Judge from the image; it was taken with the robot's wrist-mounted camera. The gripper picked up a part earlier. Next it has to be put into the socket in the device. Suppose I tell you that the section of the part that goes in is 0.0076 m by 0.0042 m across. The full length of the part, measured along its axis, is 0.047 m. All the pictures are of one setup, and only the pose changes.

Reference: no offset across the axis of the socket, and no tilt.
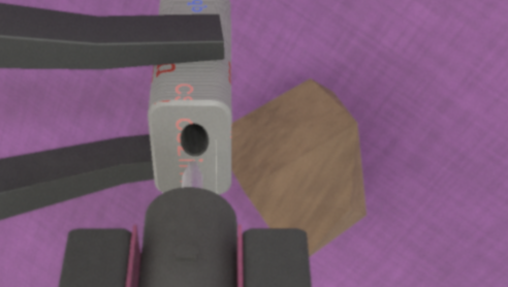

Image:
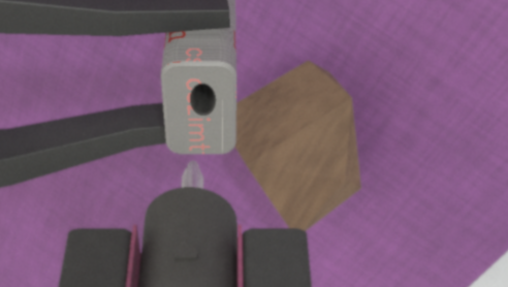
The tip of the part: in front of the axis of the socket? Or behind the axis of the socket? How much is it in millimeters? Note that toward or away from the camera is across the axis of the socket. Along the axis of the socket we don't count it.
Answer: In front, 4.2 mm
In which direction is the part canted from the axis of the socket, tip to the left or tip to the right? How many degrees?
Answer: 0°
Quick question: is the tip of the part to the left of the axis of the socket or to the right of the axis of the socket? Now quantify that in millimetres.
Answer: Left, 1.5 mm
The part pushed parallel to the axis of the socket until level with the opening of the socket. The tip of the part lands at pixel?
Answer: [197, 84]
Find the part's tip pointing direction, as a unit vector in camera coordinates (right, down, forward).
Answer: [0.00, -0.75, 0.66]
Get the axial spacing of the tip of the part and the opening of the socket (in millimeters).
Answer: 27.5 mm

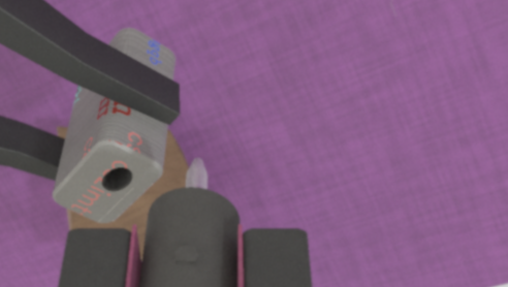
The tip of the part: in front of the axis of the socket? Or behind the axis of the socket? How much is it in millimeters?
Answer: In front, 21.6 mm
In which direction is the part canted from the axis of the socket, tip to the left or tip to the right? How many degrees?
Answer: 0°
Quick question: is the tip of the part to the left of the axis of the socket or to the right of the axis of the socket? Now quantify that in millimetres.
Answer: Right, 16.8 mm
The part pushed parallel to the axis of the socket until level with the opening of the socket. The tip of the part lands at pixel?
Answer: [201, 122]
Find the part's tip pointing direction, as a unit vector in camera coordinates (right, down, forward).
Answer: [0.03, -0.77, 0.63]
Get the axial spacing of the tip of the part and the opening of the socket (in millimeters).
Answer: 12.3 mm

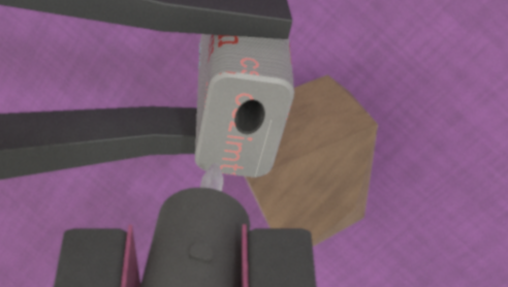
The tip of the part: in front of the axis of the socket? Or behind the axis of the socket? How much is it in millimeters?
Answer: Behind, 6.5 mm
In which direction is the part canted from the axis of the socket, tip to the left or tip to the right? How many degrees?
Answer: Right, 7°
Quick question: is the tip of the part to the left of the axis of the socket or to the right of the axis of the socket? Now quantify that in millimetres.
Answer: Left, 7.2 mm
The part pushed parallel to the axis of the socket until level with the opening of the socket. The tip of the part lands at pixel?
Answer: [215, 141]
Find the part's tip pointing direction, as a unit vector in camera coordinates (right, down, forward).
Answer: [0.13, -0.73, 0.67]
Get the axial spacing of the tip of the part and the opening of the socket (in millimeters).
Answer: 8.5 mm

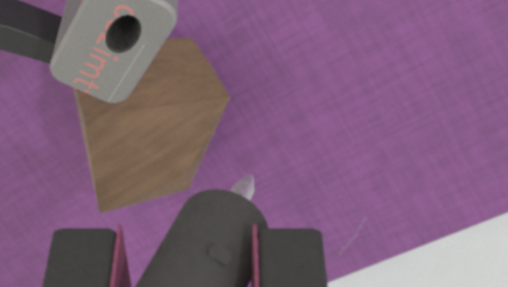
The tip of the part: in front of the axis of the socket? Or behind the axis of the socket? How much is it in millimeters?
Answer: Behind, 23.0 mm
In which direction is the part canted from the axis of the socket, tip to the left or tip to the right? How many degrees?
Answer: Right, 20°
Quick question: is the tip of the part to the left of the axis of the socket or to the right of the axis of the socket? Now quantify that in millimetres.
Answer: Right, 26.0 mm
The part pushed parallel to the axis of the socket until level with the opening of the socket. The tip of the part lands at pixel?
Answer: [246, 132]
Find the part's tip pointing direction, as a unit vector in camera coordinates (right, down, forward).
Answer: [0.33, -0.64, 0.70]
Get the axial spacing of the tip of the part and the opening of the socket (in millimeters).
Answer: 14.7 mm

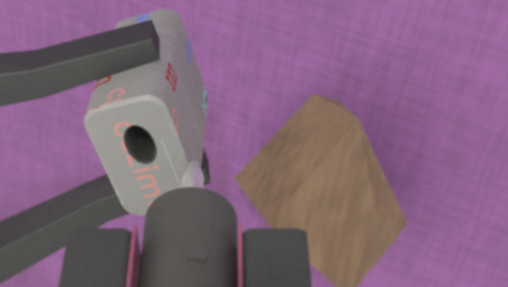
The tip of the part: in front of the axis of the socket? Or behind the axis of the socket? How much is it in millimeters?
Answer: Behind, 3.0 mm
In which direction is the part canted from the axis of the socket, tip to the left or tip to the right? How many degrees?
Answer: Left, 3°
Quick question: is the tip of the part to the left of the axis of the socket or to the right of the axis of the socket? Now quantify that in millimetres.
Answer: Right, 11.2 mm
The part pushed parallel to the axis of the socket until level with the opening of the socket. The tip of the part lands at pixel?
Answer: [193, 166]
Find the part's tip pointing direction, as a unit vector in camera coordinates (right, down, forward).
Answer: [0.00, -0.75, 0.66]
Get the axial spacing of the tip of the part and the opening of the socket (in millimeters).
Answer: 0.5 mm

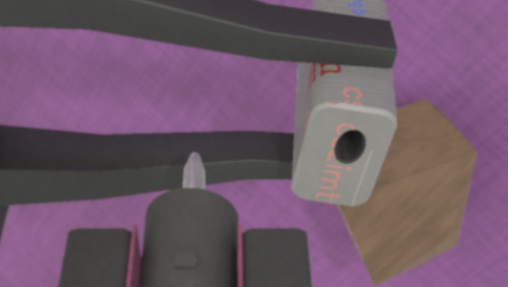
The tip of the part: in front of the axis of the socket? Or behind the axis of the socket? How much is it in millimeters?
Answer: Behind, 1.2 mm
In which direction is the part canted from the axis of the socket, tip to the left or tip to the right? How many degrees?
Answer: Left, 5°
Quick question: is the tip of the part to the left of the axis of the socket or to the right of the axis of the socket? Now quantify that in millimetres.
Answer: Left, 30.7 mm
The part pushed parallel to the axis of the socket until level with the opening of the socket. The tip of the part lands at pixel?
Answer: [198, 140]
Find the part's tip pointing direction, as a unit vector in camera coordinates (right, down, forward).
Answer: [0.01, -0.82, 0.57]
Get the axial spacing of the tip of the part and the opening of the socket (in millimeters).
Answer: 5.3 mm
